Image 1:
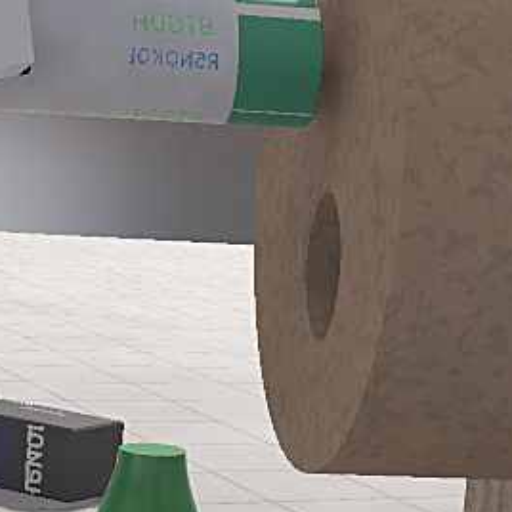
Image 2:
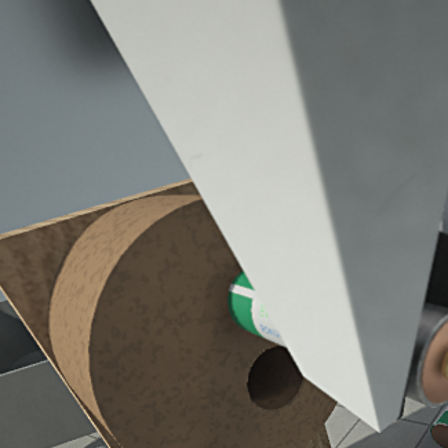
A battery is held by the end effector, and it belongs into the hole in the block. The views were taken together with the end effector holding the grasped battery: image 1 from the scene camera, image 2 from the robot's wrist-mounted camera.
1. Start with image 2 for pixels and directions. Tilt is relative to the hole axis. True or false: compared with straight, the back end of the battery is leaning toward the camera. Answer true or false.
false
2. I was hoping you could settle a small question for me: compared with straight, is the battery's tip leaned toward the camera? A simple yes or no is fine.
Yes
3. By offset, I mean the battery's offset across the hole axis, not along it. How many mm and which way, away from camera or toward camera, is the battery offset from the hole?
16 mm toward the camera.
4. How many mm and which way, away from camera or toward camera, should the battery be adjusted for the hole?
16 mm away from the camera.
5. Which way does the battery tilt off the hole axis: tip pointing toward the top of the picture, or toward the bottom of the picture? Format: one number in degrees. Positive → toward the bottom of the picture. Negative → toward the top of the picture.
-1
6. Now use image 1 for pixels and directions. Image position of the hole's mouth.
(320, 266)
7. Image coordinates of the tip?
(309, 63)
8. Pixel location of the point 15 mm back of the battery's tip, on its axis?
(174, 53)
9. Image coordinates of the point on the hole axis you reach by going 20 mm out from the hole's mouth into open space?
(143, 254)
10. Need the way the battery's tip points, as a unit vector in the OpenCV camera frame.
[0.95, 0.00, 0.31]
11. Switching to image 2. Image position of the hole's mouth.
(278, 379)
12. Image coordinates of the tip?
(256, 299)
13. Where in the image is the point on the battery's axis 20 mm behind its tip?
(315, 318)
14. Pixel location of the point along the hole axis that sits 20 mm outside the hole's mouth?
(329, 404)
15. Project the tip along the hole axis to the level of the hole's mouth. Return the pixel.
(248, 297)
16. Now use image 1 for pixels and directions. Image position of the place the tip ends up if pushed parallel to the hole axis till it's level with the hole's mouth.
(336, 66)
